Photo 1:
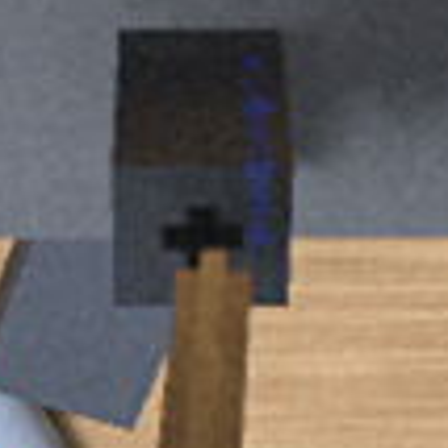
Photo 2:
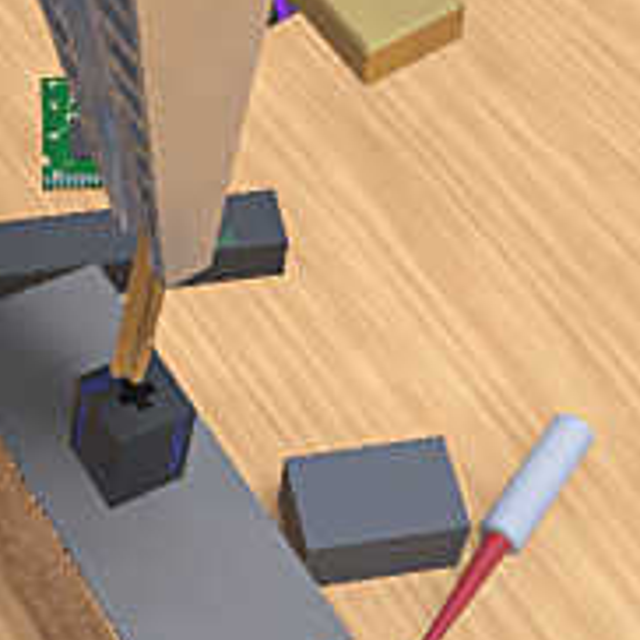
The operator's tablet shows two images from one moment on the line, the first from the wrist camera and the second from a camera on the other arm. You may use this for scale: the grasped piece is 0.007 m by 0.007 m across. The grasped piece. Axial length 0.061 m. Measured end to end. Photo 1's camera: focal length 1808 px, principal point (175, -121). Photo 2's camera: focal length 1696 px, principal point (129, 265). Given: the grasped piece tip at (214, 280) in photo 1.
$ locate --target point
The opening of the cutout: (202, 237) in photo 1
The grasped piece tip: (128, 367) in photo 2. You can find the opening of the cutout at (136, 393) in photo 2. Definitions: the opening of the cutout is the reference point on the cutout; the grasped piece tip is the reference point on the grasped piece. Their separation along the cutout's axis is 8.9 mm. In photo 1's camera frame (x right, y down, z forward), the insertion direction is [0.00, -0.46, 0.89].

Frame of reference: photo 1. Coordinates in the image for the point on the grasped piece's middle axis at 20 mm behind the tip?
(201, 436)
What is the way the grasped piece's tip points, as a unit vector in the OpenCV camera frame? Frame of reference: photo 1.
[0.07, -0.47, 0.88]
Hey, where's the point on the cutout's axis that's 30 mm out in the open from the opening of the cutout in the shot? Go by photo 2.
(151, 301)
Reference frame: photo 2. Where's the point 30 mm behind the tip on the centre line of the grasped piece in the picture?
(149, 279)
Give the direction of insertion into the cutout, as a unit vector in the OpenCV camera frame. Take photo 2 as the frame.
[-0.09, 0.63, 0.77]
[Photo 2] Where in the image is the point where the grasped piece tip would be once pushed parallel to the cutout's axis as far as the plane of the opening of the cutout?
(124, 394)
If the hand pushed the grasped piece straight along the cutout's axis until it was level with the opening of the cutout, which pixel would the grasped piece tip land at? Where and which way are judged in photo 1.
(212, 220)
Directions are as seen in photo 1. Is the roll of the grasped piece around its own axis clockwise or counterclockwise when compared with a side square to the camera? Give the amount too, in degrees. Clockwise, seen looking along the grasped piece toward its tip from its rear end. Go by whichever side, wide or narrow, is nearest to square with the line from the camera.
counterclockwise, 3 deg
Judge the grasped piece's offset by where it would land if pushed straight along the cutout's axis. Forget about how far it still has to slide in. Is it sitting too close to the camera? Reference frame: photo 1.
Yes
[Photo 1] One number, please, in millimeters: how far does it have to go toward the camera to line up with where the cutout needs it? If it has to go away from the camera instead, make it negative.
-2.1 mm
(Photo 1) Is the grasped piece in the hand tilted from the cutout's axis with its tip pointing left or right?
right
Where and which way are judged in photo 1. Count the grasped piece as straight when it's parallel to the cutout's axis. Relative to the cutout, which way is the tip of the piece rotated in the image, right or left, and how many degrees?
Right, 4 degrees
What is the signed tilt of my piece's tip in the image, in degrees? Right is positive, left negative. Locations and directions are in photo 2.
-3°
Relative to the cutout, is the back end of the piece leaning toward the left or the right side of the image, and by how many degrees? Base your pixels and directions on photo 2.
Toward the right side, 3 degrees
